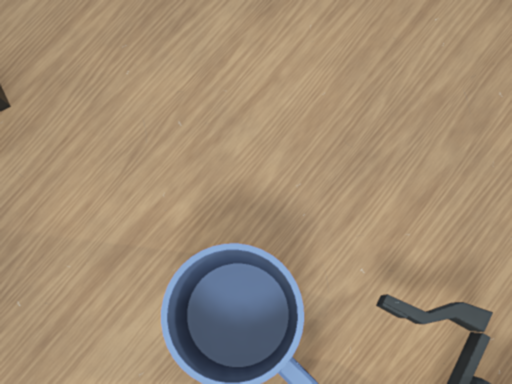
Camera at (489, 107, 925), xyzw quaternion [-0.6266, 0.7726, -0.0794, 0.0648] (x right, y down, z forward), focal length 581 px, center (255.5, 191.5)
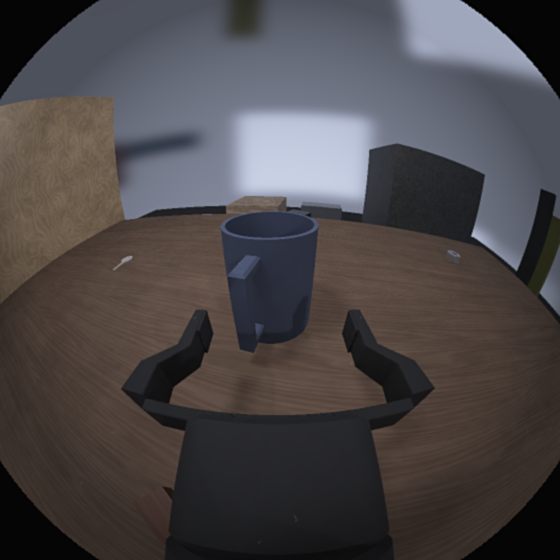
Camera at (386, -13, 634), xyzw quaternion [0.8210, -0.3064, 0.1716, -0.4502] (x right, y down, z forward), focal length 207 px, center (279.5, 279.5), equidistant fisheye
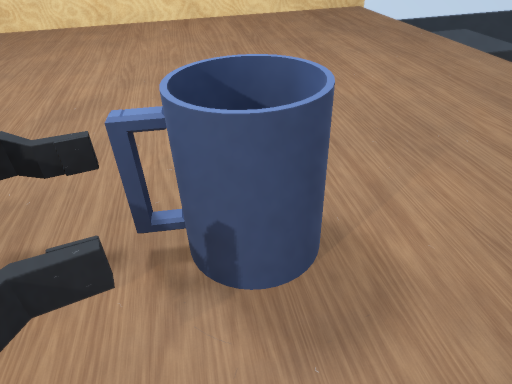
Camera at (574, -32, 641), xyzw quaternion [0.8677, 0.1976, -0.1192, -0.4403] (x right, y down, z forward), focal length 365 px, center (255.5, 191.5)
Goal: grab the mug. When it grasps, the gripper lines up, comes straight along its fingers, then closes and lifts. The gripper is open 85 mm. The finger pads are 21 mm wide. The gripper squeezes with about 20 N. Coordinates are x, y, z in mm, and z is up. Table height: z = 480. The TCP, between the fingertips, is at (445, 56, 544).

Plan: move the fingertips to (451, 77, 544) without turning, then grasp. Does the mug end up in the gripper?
Yes.

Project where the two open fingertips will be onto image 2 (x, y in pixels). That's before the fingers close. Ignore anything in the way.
(204, 303) and (324, 304)

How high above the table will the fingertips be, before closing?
64 mm
